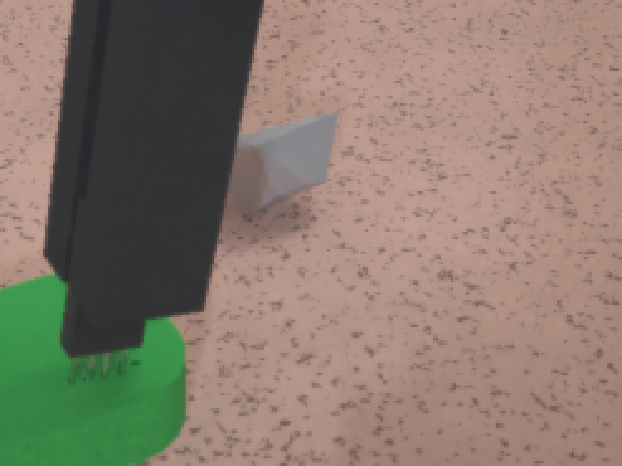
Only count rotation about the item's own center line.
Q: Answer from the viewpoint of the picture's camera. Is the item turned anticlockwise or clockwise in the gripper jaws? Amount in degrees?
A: 0 degrees
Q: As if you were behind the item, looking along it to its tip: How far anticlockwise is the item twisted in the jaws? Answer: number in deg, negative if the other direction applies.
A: 0
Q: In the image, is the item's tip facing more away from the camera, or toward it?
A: away
